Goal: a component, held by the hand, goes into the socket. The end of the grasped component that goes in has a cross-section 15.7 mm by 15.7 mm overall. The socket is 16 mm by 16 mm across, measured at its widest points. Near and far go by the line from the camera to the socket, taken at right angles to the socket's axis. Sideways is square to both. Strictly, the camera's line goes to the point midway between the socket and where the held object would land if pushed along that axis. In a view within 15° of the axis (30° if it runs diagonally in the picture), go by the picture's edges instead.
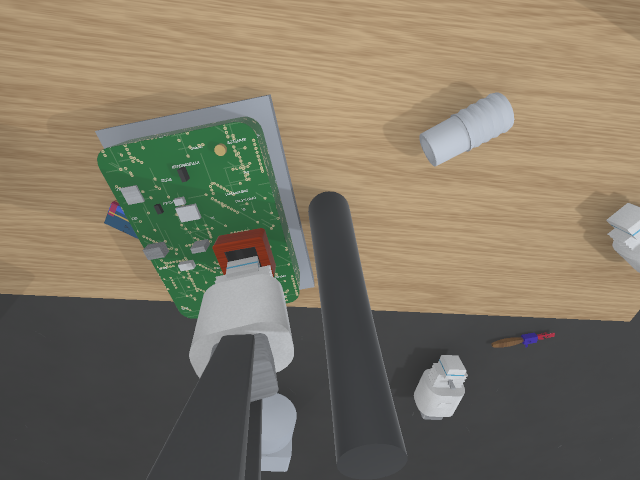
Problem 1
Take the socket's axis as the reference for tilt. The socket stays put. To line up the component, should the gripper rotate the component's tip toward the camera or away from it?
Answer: Rotate the tip 5° toward the camera.
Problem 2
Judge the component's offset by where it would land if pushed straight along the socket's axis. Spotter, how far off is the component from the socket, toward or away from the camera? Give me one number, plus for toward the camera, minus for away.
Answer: -1.8 mm
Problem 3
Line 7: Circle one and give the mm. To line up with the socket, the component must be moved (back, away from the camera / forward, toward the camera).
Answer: Forward, toward the camera, 1.8 mm
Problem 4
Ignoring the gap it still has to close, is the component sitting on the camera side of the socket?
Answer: No
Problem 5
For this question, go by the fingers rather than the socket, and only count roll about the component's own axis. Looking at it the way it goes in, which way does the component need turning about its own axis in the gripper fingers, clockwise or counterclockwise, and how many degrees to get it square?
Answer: 5° clockwise
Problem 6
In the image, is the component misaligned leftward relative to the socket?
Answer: No
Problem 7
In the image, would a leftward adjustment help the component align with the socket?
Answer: Yes
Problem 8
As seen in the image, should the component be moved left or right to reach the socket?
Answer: Left
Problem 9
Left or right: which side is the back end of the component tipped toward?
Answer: Right
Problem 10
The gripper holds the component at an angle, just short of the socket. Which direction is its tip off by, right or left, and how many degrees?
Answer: Left, 8 degrees
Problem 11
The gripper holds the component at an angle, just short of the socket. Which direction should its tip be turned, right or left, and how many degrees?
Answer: Right, 8 degrees
